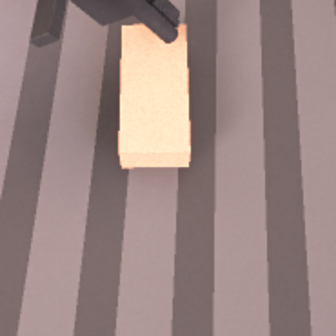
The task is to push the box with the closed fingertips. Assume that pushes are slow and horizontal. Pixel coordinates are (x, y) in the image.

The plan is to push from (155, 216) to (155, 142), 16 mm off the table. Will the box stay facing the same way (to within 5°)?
Yes.
